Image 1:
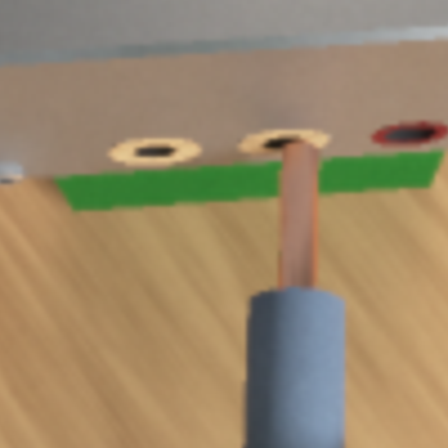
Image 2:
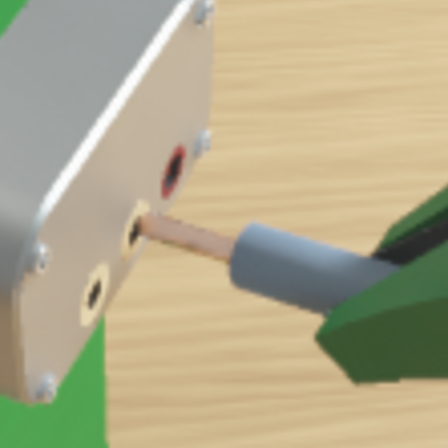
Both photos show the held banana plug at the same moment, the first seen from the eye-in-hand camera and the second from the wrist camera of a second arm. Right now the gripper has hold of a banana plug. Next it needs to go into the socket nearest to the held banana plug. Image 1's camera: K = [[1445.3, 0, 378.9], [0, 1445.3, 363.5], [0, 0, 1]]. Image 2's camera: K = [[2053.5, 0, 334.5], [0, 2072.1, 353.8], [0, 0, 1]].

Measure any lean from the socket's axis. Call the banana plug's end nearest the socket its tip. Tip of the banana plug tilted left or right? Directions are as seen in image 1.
Right
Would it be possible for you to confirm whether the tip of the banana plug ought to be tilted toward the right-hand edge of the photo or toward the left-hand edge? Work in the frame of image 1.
It ought to be tilted toward the left-hand edge.
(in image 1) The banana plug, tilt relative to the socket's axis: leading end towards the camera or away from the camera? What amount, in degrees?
away, 10°
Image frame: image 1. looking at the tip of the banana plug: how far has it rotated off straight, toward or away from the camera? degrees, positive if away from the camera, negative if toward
+10°
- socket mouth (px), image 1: [283, 142]
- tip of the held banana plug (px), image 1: [300, 144]
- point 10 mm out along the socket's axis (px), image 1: [291, 234]
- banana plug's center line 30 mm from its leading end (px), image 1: [294, 417]
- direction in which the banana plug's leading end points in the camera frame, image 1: [0.01, -0.95, 0.30]
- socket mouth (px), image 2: [134, 231]
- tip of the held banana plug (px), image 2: [142, 223]
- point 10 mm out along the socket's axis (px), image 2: [195, 253]
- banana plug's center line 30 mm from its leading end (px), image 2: [318, 278]
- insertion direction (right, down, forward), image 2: [-0.93, -0.33, 0.19]
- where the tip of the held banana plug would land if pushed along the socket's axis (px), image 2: [139, 222]
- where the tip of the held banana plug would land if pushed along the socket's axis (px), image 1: [300, 140]
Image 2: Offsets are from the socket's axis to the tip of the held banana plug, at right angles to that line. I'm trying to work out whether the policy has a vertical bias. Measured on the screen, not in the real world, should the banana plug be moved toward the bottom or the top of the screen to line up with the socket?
Bottom
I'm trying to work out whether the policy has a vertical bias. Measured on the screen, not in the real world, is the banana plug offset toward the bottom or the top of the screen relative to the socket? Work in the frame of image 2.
Top
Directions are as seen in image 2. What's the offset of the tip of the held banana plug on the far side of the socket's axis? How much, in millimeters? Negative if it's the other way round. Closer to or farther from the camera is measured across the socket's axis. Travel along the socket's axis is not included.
0.9
